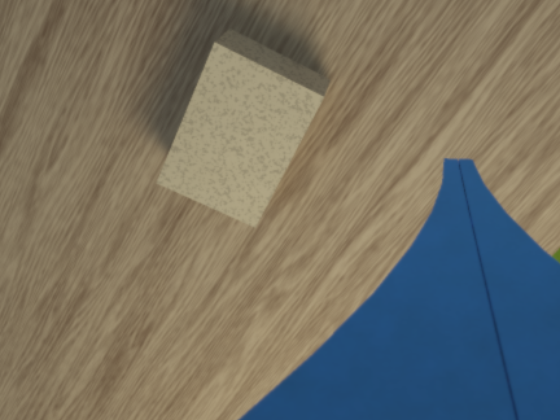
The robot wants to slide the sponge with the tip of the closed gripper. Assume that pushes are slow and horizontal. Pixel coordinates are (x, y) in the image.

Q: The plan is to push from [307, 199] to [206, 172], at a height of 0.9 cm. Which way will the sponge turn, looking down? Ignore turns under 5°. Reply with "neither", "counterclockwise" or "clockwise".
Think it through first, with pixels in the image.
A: In the image, it goes mostly left.
The center of mass is at [243, 131].
The push's line passes below the center of mass.
Pushing left, below the center of mass, turns it clockwise.
Answer: clockwise
